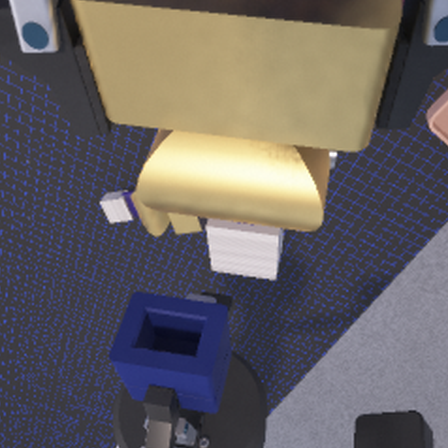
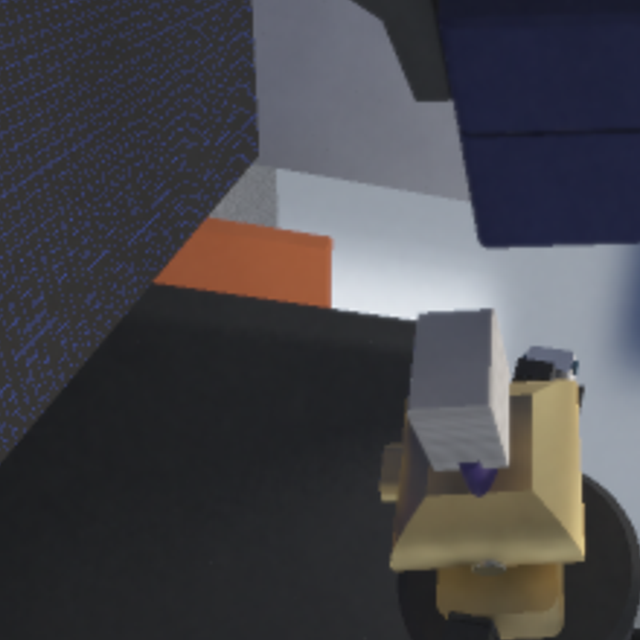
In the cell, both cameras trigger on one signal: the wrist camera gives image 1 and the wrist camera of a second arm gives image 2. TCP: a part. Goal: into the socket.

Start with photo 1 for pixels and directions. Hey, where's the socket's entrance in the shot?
[170, 331]
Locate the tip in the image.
[247, 259]
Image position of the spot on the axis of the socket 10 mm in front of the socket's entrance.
[165, 316]
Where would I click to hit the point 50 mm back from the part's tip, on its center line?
[244, 134]
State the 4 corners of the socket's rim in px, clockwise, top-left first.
[146, 309], [205, 319], [195, 355], [133, 345]
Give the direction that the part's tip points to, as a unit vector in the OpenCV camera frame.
[0.00, 0.48, 0.88]
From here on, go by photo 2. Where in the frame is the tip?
[452, 356]
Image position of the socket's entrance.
[569, 163]
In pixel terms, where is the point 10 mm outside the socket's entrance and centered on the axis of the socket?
[570, 208]
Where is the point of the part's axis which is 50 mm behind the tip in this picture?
[493, 478]
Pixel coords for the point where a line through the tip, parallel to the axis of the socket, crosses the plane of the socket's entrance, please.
[430, 280]
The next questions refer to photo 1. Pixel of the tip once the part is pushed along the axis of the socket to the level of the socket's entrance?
[248, 293]
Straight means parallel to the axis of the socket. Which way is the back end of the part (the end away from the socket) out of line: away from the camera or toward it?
Toward it
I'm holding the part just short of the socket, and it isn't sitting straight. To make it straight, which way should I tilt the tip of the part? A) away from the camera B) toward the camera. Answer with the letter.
B
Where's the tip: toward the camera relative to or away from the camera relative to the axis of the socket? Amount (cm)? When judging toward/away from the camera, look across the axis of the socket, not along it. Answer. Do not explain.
Away, 1.19 cm
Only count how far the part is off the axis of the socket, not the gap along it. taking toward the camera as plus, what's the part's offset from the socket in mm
-11.9 mm
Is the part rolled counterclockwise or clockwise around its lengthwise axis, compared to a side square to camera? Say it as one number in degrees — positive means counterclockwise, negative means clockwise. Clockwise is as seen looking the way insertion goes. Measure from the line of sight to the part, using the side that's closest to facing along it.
-11.6
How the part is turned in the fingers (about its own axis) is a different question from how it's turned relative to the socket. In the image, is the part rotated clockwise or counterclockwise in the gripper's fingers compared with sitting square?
clockwise
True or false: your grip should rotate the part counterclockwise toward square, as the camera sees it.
True
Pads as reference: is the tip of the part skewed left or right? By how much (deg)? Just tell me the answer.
Right, 0.4°
